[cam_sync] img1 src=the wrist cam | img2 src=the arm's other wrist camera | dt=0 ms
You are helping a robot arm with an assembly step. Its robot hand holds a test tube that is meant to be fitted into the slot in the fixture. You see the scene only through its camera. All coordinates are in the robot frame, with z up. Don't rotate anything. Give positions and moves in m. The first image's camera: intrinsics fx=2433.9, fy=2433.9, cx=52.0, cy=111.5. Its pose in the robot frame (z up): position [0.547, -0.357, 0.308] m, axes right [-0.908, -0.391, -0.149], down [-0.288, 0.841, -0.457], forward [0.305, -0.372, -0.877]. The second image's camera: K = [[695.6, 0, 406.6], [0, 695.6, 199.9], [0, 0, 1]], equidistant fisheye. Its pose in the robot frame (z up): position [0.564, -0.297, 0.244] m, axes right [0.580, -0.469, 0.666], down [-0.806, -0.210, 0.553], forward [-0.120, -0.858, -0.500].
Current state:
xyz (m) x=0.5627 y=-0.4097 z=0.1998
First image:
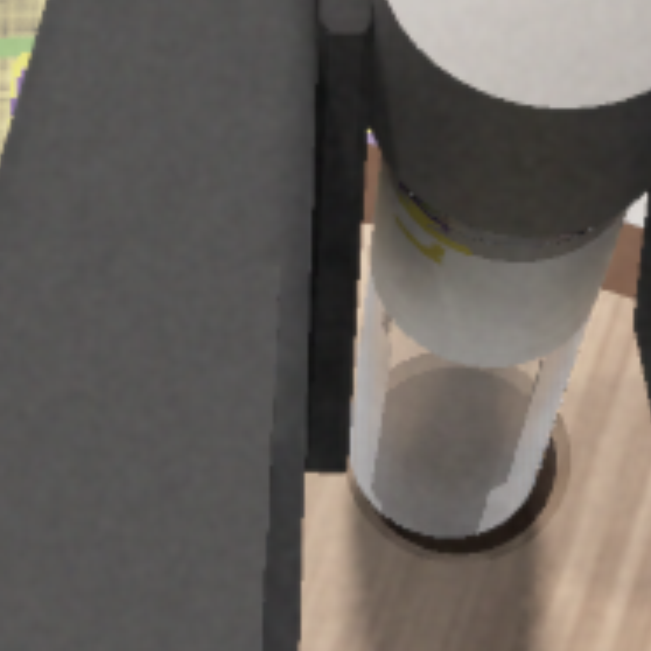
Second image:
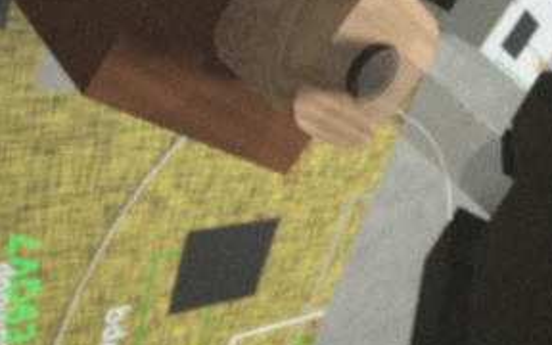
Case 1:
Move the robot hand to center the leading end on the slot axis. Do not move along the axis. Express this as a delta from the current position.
x=-0.0006 y=-0.0007 z=0.0000
